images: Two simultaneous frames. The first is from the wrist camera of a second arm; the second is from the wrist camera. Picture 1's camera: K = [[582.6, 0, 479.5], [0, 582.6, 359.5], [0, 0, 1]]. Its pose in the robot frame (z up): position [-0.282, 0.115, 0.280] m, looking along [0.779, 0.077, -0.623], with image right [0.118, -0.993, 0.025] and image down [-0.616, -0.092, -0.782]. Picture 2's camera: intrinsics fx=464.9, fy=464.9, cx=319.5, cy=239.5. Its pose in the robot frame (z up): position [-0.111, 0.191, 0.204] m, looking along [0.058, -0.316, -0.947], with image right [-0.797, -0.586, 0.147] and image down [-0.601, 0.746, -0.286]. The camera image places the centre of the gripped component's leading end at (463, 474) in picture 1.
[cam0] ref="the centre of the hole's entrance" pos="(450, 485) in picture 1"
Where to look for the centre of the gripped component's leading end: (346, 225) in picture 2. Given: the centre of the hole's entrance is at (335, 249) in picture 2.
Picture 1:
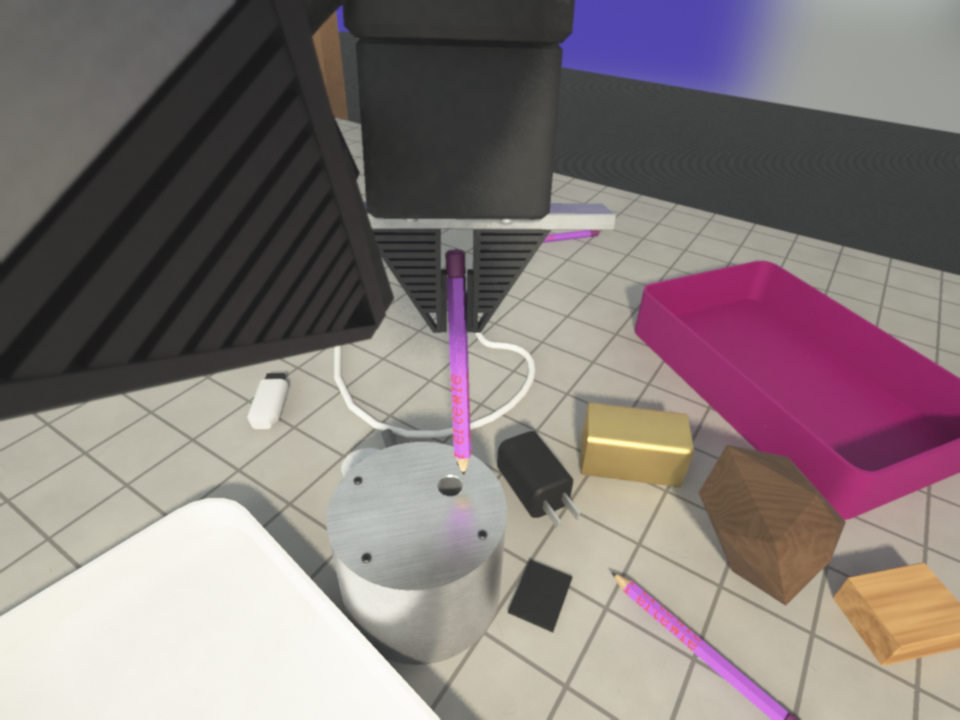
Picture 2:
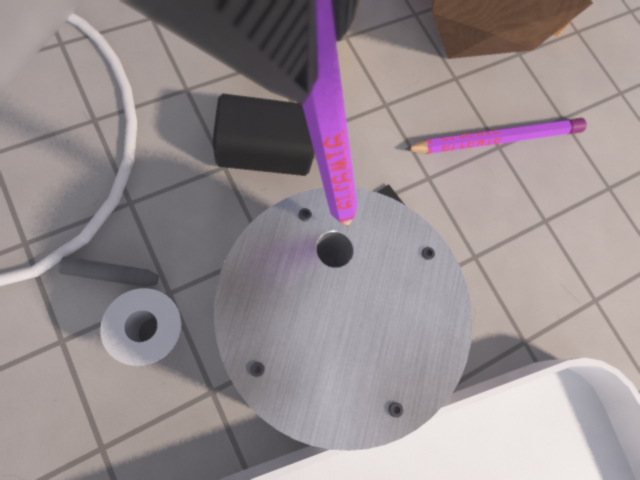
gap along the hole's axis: 7.2 mm
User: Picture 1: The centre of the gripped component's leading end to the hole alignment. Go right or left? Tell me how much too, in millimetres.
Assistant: 6.1 mm left
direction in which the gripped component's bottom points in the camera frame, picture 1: [0.02, 0.93, 0.37]
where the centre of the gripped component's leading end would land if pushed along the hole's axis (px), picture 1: (463, 484)
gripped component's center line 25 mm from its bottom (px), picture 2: (339, 185)
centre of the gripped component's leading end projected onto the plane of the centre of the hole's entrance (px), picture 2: (342, 232)
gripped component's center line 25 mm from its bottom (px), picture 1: (461, 426)
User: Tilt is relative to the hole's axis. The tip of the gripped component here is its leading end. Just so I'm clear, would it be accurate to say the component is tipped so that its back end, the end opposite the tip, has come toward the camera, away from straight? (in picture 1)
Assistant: No
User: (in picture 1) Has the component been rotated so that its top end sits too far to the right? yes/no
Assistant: no
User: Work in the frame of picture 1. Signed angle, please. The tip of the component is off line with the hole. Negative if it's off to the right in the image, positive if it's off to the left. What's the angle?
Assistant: -2°
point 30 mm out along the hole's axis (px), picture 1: (449, 441)
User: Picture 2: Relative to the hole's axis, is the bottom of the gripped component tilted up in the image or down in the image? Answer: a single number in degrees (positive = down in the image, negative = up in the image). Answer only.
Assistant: 6
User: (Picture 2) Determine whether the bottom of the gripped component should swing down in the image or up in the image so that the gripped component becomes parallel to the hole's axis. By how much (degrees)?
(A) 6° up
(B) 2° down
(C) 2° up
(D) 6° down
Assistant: A
